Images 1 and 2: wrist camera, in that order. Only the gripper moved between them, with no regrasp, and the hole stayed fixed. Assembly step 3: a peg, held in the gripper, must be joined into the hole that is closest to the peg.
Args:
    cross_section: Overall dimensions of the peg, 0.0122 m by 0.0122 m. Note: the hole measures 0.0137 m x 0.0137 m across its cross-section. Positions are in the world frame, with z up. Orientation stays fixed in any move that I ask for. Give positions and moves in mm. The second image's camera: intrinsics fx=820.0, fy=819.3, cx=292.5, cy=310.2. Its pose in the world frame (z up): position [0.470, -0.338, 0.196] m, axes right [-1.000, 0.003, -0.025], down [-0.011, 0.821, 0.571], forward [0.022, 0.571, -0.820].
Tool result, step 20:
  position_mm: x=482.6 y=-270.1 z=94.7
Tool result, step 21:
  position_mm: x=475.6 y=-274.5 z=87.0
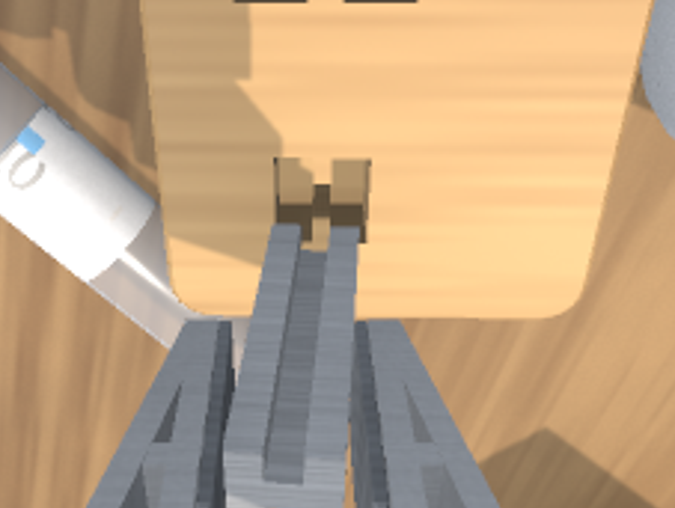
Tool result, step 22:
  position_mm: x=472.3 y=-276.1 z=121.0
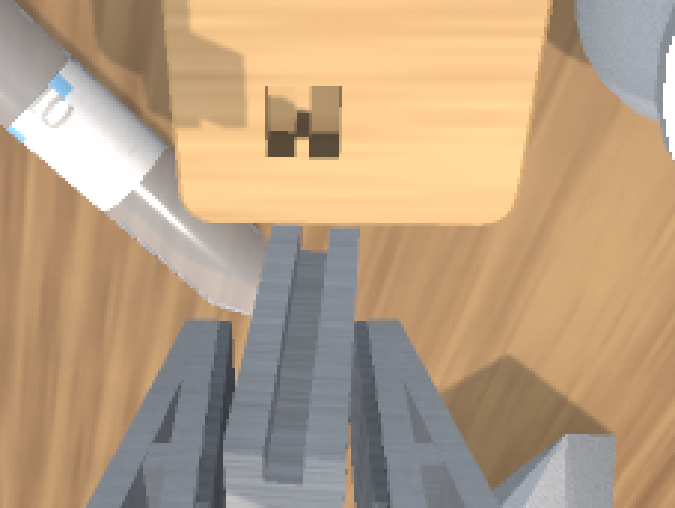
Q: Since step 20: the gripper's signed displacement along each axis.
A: x=-10.3 y=-6.0 z=26.3
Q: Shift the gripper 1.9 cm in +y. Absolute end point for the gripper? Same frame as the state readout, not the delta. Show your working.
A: Now at x=472.3 y=-276.1 z=121.0
Move by x=0.0 y=19.0 z=0.0
x: 472.3 + 0.0 = 472.3
y: -276.1 + 19.0 = -257.1
z: 121.0 + 0.0 = 121.0
Final answer: x=472.3 y=-257.1 z=121.0
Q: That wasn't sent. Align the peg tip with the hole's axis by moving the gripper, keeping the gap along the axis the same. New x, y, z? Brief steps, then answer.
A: Now at x=472.3 y=-276.1 z=121.0
Move by x=2.4 y=-4.8 z=0.0
x: 472.3 + 2.4 = 474.7
y: -276.1 - 4.8 = -280.9
z: 121.0 + 0.0 = 121.0
Final answer: x=474.7 y=-280.9 z=121.0
